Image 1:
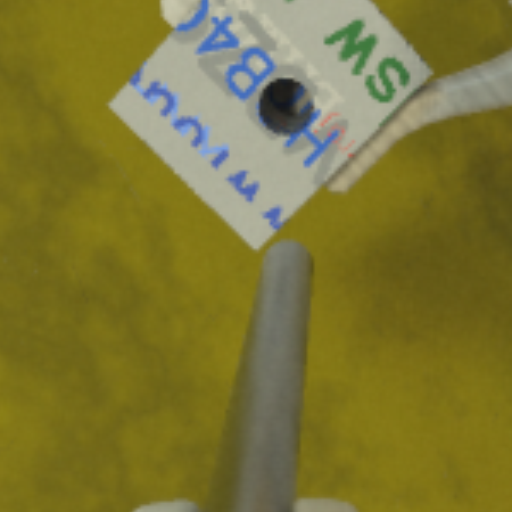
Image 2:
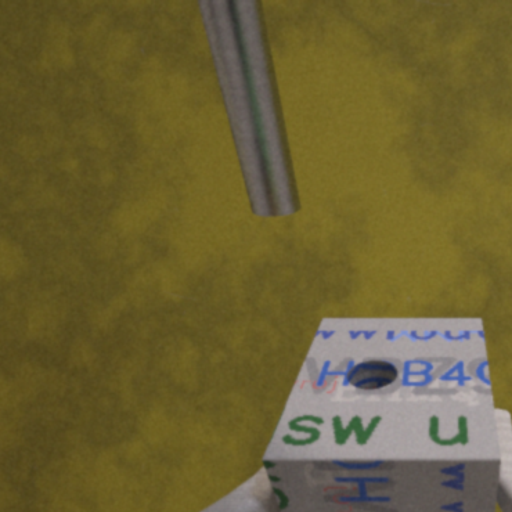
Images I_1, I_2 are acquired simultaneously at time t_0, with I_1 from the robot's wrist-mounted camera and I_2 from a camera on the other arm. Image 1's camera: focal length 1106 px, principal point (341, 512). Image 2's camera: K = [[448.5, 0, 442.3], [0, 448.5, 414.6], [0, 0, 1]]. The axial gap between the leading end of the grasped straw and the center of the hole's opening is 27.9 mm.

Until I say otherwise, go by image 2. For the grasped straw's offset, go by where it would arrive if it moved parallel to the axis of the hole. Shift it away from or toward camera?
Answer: Toward
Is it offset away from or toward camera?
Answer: Away
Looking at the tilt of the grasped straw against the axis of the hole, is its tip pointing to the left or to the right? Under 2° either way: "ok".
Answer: ok
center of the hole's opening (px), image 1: (285, 107)
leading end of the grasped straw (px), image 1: (288, 266)
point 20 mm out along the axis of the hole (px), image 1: (281, 121)
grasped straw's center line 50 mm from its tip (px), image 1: (273, 356)
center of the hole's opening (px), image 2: (372, 374)
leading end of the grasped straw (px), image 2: (276, 209)
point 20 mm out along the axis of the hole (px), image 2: (361, 282)
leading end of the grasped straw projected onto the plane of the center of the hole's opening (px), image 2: (305, 335)
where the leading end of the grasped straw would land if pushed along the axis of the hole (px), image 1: (293, 231)
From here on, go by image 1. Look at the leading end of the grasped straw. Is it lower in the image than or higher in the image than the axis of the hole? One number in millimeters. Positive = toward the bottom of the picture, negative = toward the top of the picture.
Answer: 24
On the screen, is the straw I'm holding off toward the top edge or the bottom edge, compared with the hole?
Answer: bottom
